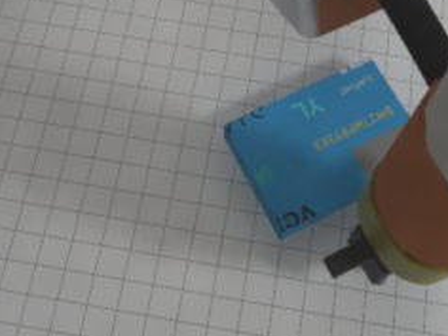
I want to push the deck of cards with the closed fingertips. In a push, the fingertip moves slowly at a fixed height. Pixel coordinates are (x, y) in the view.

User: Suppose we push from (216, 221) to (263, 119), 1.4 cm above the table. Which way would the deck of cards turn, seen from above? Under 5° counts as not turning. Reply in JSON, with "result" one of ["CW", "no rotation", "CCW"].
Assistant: {"result": "CW"}
